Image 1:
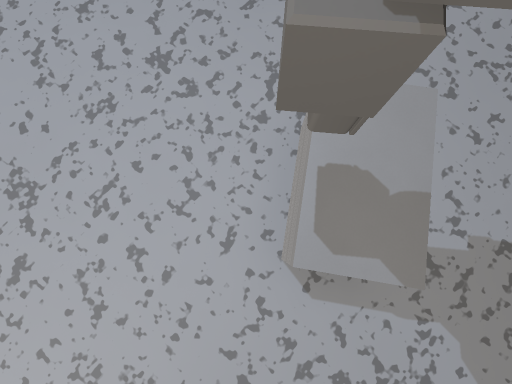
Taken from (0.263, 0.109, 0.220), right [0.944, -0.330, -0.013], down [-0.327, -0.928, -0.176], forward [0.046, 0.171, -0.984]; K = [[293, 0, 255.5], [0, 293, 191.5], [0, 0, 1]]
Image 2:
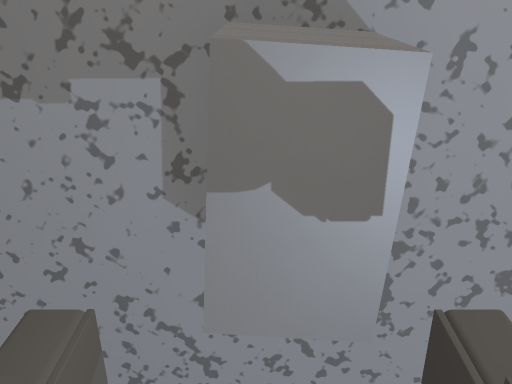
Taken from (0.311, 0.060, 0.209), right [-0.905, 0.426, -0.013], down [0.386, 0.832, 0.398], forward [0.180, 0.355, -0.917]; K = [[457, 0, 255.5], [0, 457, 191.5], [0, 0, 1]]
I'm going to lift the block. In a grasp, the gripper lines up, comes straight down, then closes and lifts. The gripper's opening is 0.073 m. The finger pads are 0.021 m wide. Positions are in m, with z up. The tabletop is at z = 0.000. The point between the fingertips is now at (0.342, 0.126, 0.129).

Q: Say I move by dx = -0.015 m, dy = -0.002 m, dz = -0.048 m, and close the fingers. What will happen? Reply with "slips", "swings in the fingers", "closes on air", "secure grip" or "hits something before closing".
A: closes on air

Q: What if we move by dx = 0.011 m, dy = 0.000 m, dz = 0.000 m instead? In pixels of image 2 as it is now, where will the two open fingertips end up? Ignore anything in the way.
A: (60, 362) and (378, 362)

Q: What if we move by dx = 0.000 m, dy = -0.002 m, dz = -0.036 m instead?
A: (137, 257) and (384, 257)
